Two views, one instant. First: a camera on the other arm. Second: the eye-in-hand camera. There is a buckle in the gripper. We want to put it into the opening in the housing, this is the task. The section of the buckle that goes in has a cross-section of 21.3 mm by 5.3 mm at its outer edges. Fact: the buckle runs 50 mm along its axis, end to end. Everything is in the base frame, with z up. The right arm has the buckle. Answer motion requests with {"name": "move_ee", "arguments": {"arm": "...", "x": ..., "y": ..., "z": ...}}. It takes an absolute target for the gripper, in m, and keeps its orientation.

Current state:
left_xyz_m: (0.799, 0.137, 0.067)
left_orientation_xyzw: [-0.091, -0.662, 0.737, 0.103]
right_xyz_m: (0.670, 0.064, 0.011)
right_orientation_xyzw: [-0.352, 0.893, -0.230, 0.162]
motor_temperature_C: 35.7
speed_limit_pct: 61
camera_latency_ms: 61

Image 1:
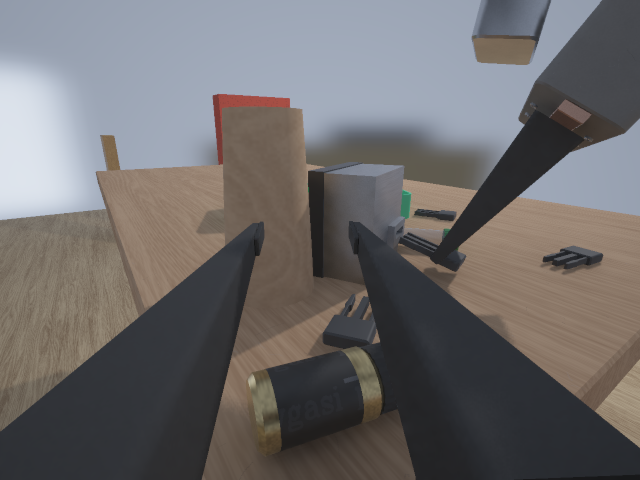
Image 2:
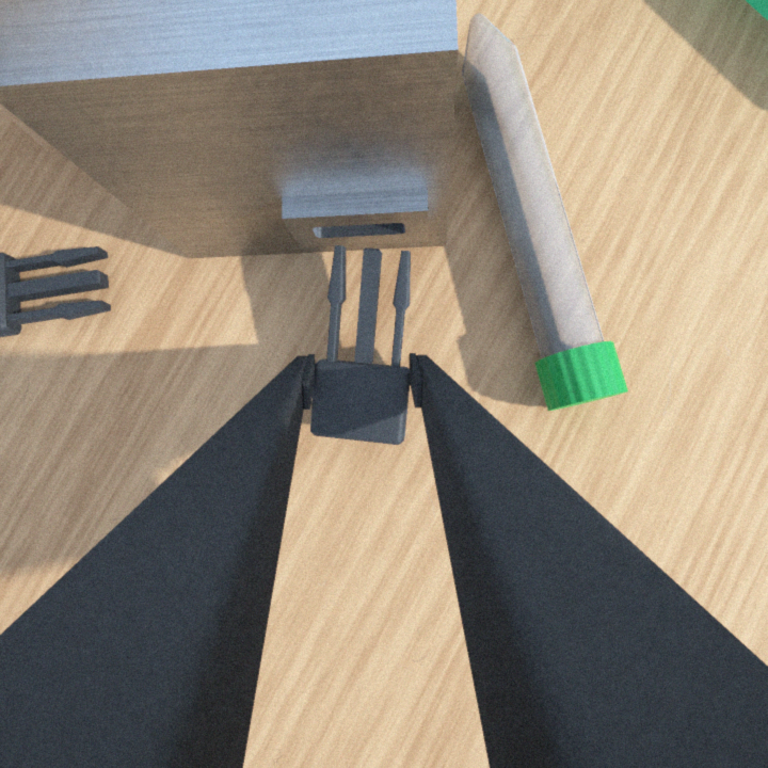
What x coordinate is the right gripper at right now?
0.670 m
